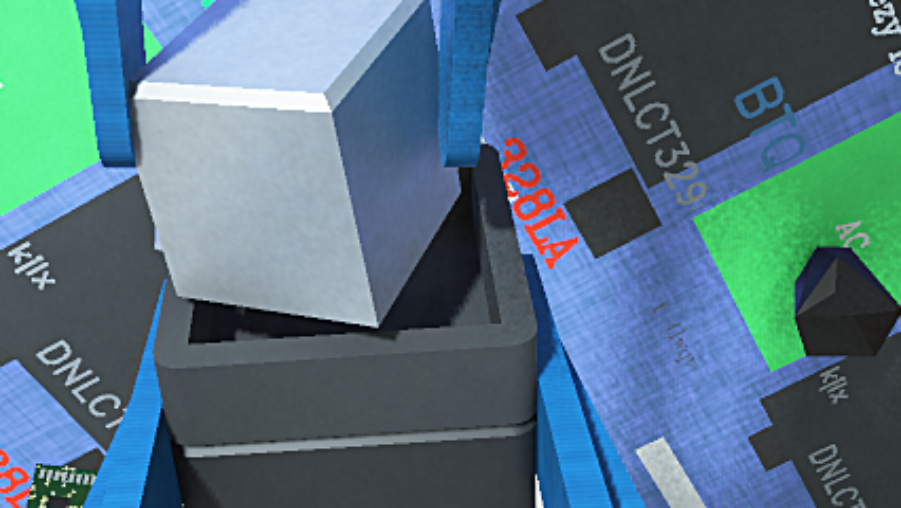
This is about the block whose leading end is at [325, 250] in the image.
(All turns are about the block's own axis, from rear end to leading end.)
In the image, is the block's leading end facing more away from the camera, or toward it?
Away

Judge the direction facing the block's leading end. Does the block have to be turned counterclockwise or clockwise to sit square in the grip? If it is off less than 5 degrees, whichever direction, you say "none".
Clockwise
